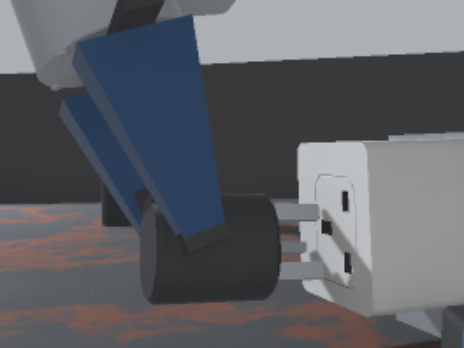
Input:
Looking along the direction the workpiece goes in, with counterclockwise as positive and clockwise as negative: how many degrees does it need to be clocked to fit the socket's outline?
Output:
-16°
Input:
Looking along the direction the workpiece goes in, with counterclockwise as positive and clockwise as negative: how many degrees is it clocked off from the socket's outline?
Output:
16°
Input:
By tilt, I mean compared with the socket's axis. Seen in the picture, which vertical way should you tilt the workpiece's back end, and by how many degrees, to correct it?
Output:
Down, 4°
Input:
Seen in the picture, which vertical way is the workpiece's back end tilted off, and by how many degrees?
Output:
Up, 4°
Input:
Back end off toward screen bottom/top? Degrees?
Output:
Toward screen top, 4°
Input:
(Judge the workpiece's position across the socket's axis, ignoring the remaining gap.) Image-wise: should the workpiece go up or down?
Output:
Up
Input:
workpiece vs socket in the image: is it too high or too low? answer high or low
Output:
low
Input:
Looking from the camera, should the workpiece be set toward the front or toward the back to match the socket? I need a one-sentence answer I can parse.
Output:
It should be set toward the front.
